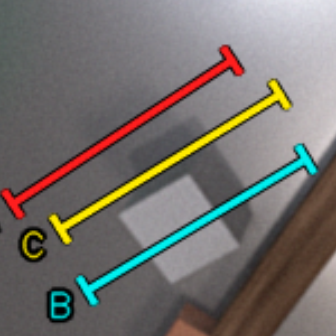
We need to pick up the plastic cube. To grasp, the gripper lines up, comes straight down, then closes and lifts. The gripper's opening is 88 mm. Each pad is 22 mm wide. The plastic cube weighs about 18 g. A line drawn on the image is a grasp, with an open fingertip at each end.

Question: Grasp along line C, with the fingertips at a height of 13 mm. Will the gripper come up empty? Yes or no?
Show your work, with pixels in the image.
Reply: Open fingertips: (60, 229) and (279, 94)
Way in: clear.
The fingers overlap it by 14 mm from their tips.
Width at the pads: 26 mm
Once gripped, the pads press on it head-on.
Weight: about 18 g
Center of mass: (188, 214), 12 mm horizontally from the middle of where it's gripped
The pads can hold that.
Answer: No
